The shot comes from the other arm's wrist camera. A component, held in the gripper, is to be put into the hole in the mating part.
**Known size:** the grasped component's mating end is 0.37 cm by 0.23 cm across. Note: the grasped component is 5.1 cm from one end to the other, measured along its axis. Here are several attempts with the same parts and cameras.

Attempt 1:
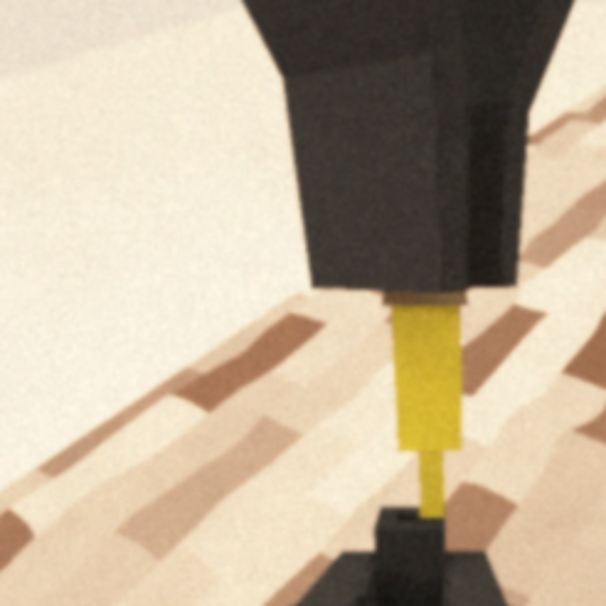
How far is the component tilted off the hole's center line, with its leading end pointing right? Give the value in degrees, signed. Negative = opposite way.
1
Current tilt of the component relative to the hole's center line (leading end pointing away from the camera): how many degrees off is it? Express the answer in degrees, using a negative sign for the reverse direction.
-1
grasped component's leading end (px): (432, 515)
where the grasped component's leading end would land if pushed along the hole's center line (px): (432, 516)

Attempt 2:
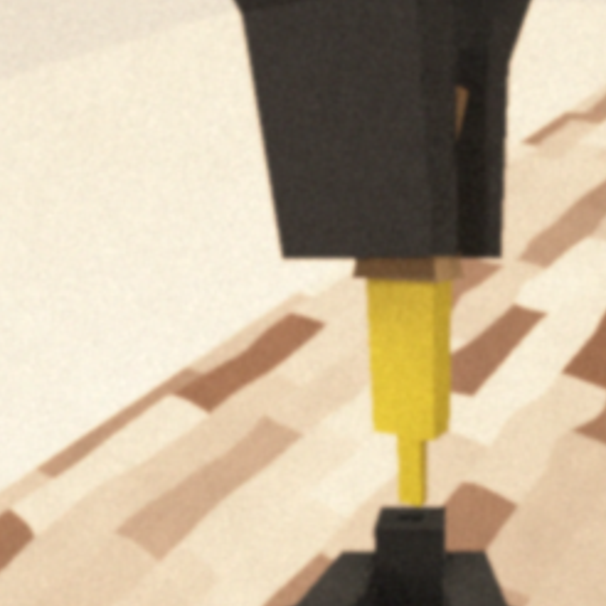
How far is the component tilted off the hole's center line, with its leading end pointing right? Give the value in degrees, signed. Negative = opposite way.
-1
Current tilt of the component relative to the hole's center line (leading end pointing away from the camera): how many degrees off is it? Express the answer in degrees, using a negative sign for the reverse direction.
4
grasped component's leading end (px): (413, 501)
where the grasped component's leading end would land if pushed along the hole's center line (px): (413, 524)

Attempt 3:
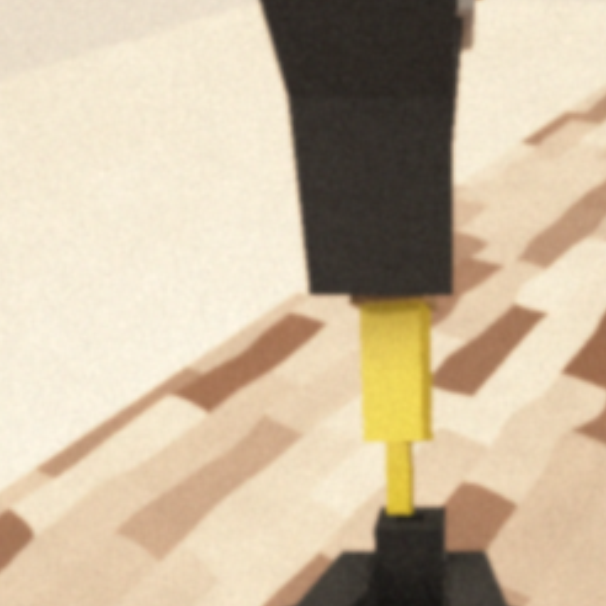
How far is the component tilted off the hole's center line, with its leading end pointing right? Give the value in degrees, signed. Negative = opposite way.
-1
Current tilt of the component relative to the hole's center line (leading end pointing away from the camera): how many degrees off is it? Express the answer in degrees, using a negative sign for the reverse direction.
-16
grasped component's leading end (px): (400, 513)
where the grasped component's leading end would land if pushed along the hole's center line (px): (400, 516)

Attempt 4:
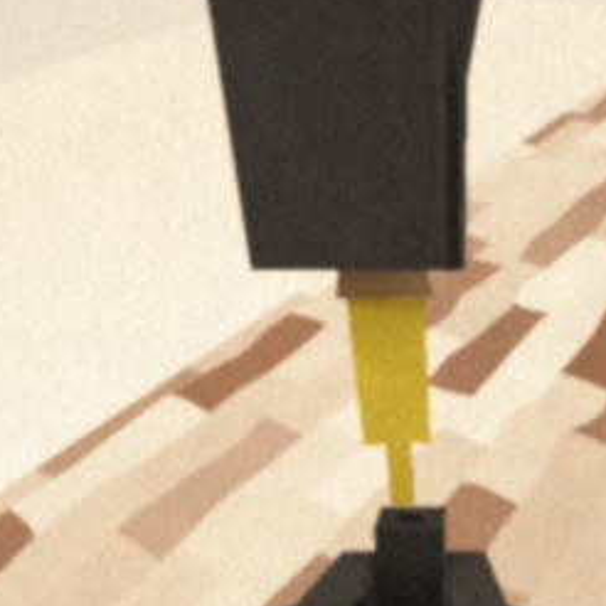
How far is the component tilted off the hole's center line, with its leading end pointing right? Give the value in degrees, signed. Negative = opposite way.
2
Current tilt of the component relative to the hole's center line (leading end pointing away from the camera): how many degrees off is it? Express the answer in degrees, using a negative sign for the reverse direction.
12
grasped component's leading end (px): (403, 500)
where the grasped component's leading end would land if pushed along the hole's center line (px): (403, 519)
